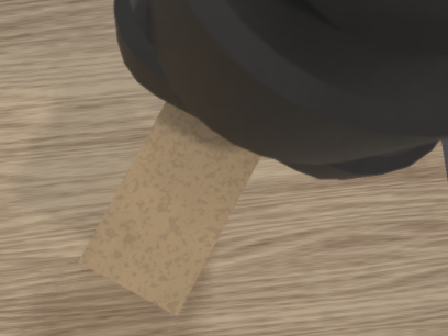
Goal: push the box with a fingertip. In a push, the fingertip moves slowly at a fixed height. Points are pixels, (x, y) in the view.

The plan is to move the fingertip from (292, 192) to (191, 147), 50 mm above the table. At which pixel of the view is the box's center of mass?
(164, 206)

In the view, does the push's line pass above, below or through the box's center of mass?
Above it

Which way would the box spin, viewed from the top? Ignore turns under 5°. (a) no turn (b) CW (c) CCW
c
